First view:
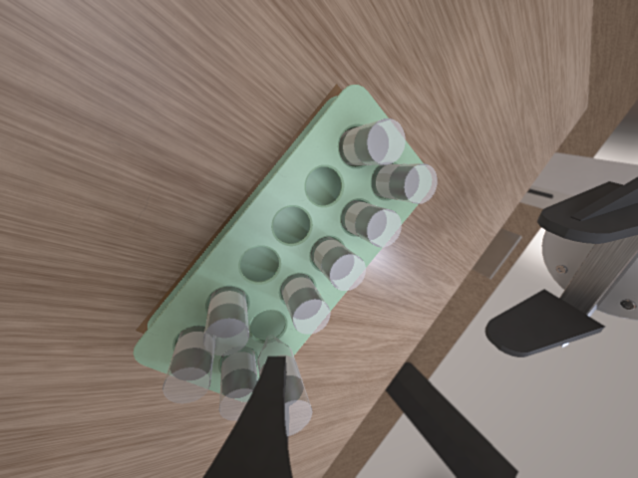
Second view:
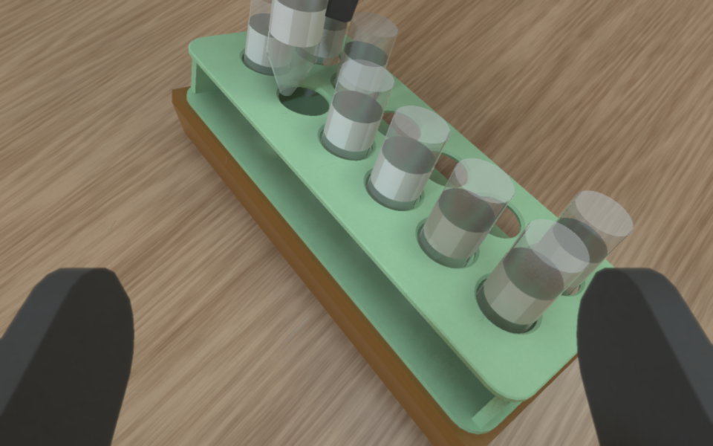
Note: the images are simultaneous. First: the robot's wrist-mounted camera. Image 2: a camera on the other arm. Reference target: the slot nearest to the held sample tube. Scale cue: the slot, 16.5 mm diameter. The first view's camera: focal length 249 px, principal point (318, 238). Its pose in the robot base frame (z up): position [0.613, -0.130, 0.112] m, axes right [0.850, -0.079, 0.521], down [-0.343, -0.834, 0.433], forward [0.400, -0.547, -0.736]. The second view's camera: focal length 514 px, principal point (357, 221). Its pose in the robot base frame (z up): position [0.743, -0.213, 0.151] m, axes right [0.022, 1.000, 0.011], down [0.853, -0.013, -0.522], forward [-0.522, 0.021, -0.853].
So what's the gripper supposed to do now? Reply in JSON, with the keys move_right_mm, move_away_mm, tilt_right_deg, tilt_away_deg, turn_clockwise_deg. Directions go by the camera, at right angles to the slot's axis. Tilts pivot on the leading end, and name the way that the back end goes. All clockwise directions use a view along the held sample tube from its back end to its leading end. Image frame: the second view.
{"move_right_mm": 6.1, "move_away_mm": -0.2, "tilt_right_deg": 2, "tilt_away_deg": 1, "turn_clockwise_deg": 0}
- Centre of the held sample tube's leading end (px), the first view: (270, 337)
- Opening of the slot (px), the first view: (268, 326)
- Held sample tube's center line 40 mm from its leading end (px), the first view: (289, 416)
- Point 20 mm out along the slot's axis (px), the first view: (274, 356)
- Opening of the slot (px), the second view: (305, 98)
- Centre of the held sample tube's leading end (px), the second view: (285, 92)
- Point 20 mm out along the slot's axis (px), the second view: (318, 40)
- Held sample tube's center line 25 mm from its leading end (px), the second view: (297, 17)
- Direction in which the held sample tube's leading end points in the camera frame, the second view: [-0.23, 0.65, 0.72]
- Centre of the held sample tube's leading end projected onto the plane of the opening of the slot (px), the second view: (285, 92)
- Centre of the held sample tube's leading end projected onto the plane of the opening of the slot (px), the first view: (270, 337)
